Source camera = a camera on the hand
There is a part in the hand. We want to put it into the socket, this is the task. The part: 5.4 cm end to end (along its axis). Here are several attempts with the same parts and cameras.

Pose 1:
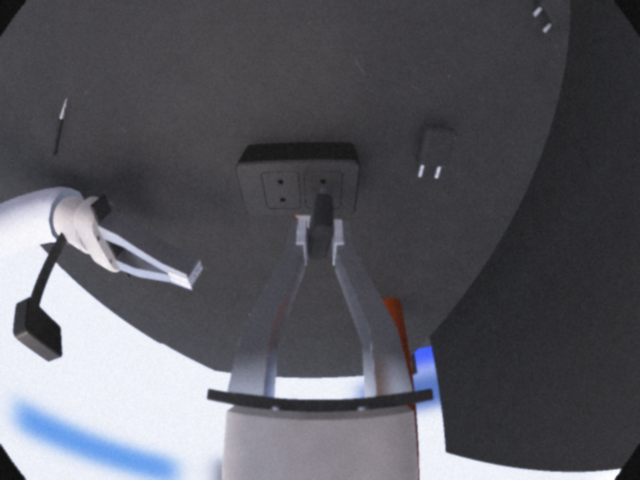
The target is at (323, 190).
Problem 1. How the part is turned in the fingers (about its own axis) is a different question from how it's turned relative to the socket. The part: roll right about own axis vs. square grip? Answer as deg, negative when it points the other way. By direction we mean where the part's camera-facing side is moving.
11
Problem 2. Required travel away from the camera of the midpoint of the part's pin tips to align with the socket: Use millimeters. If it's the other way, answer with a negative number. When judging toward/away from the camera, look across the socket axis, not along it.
-3
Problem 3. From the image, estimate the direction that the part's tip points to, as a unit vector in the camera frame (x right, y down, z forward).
[0.02, -0.72, 0.70]

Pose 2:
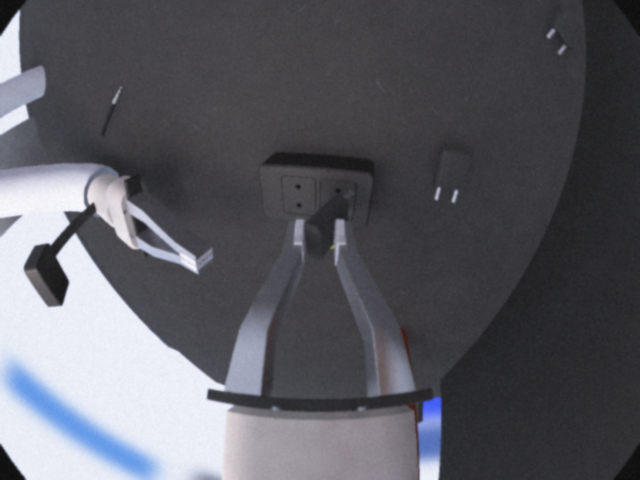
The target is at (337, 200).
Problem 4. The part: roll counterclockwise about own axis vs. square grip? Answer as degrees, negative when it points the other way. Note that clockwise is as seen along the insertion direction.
4
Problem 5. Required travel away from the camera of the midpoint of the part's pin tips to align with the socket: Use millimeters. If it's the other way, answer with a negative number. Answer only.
10
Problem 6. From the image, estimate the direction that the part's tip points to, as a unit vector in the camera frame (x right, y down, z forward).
[0.57, -0.63, 0.52]

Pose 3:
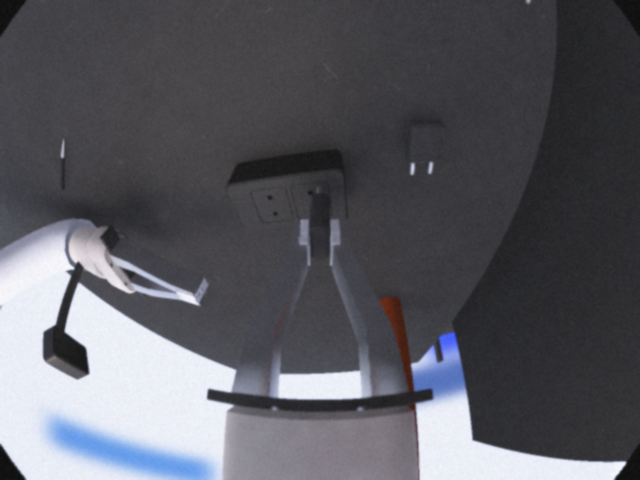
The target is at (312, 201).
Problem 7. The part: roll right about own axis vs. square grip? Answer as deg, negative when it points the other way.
0
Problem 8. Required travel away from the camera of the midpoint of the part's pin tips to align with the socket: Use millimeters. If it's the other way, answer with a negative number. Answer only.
7
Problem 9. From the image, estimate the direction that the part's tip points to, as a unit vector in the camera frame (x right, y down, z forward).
[0.00, -0.74, 0.67]

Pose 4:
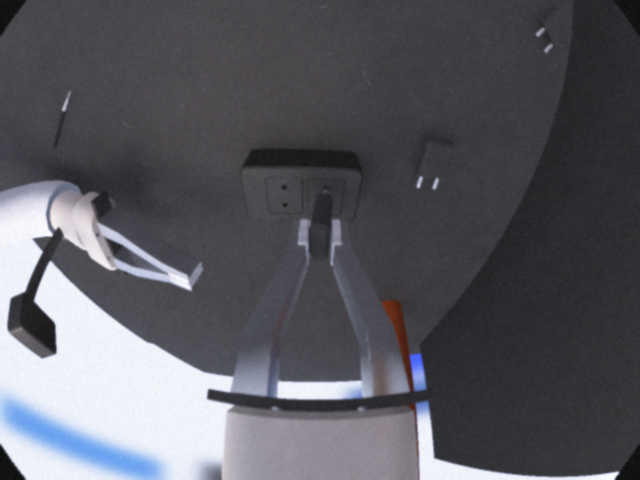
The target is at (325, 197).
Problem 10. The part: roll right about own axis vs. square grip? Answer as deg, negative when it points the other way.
2
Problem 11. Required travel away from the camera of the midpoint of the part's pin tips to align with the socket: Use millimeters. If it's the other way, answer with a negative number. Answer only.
3
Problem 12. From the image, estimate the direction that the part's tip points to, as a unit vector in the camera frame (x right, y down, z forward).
[0.10, -0.69, 0.72]

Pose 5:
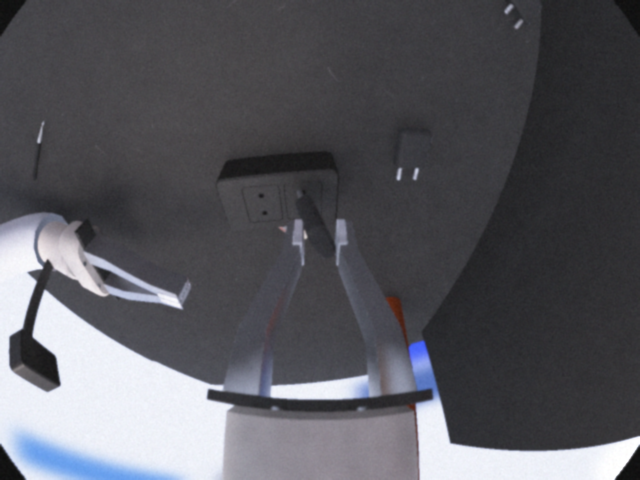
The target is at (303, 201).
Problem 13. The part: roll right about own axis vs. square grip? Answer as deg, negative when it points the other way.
-21
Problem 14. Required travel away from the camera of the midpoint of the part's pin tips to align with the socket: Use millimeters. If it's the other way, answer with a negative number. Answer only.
4
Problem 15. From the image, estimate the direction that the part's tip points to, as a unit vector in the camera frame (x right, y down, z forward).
[-0.30, -0.67, 0.68]

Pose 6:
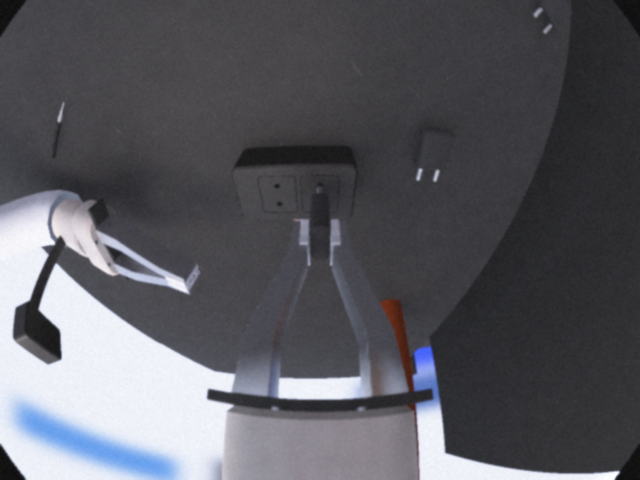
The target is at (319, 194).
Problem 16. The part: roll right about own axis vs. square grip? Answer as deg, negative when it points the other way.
0
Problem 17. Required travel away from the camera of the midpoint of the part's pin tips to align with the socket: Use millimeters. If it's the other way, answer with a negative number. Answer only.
0
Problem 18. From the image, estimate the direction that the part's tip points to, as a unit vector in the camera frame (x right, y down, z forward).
[0.00, -0.74, 0.67]
